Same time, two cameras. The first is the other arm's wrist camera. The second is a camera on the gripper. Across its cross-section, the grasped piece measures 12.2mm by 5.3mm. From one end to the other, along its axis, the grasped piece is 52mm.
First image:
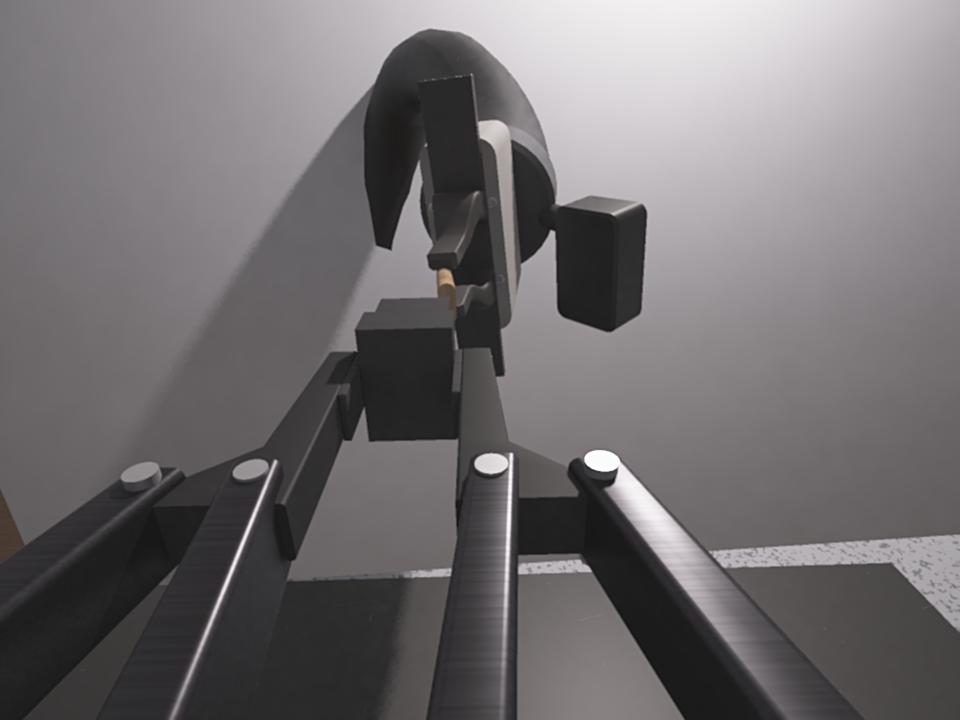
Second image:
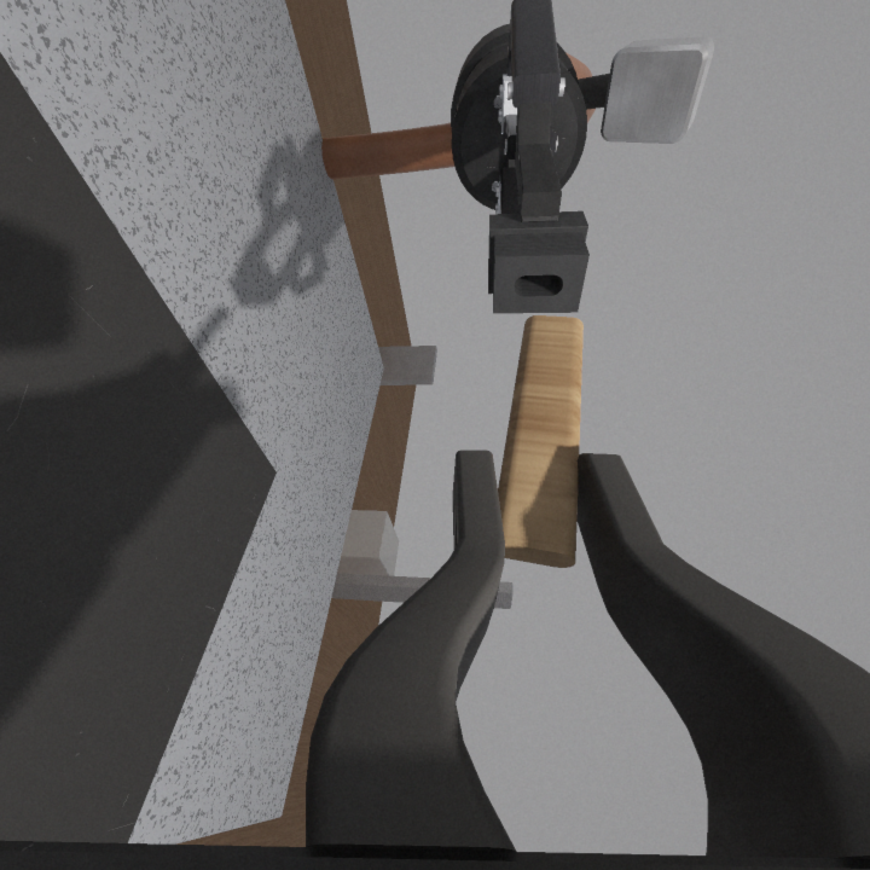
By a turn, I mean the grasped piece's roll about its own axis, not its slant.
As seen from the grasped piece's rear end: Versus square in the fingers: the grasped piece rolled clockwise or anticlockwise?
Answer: Anticlockwise

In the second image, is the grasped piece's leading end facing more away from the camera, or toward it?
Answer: Away

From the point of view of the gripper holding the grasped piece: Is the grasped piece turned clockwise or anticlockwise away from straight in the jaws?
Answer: Anticlockwise

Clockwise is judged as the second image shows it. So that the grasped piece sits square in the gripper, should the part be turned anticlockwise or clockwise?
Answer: Clockwise
